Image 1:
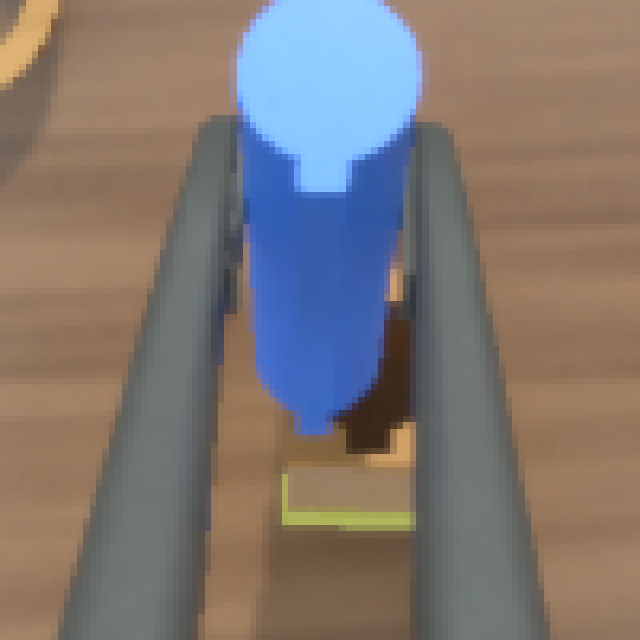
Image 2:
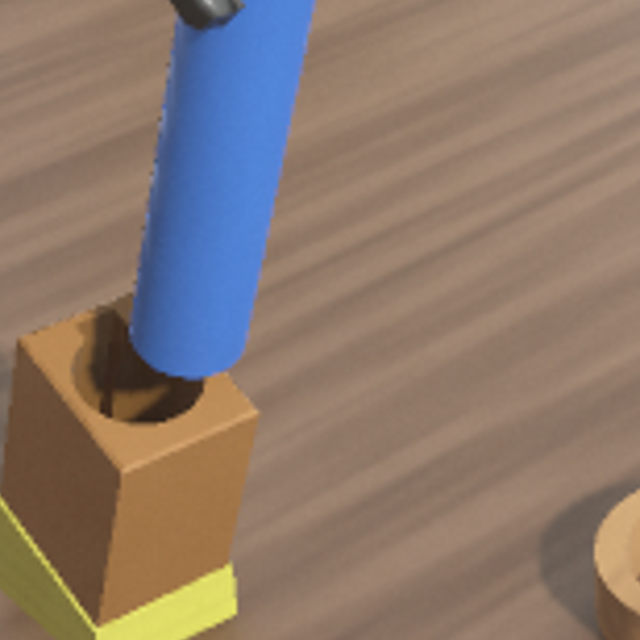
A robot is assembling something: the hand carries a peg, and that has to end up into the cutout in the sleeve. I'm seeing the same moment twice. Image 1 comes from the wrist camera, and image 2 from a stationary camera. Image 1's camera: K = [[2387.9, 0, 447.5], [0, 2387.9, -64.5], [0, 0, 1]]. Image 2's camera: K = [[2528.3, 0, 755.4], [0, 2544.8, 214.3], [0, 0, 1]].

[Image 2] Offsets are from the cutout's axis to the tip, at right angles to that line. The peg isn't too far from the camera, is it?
Yes, it is.
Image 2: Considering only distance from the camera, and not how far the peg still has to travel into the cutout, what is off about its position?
It is too far from the camera
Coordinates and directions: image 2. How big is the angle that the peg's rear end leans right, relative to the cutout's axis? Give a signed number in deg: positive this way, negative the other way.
0
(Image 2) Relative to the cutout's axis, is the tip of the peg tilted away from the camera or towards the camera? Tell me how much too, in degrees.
0°
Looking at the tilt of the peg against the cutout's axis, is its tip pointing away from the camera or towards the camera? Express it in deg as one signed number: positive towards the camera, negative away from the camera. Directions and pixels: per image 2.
0
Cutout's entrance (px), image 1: [371, 364]
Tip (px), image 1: [317, 353]
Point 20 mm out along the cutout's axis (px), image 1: [377, 315]
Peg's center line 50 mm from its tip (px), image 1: [323, 201]
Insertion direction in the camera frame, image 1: [-0.05, 0.37, 0.93]
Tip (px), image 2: [188, 333]
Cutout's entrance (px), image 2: [139, 373]
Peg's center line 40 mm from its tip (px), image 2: [242, 31]
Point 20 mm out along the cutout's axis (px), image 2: [161, 231]
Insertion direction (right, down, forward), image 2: [-0.27, 0.69, 0.68]
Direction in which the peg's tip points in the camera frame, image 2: [-0.27, 0.68, 0.68]
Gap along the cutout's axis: 3.3 mm
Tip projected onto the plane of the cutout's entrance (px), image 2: [184, 355]
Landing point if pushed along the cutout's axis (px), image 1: [317, 361]
